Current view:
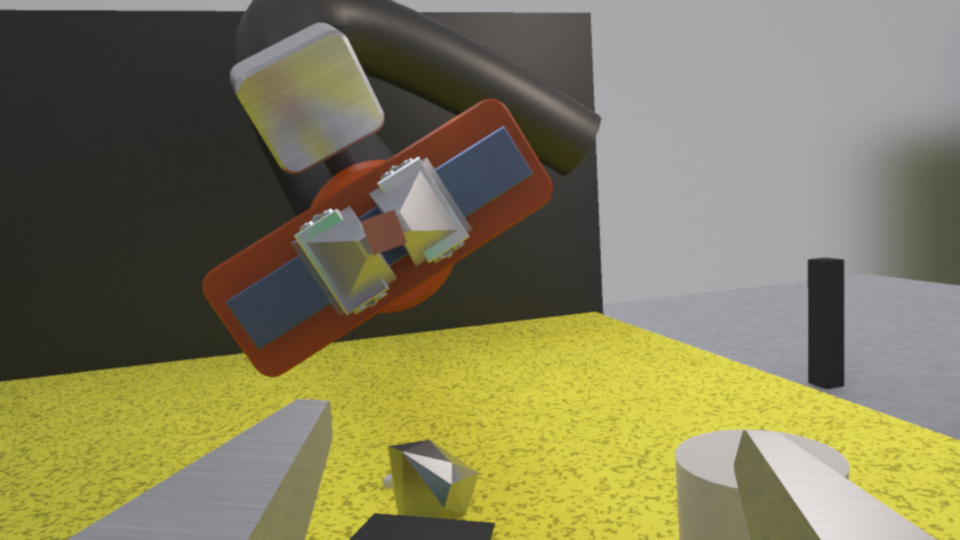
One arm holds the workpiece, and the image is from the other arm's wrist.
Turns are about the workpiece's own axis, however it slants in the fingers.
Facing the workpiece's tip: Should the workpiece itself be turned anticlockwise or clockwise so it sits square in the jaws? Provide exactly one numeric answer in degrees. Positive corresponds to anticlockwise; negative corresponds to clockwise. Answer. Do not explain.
12.3
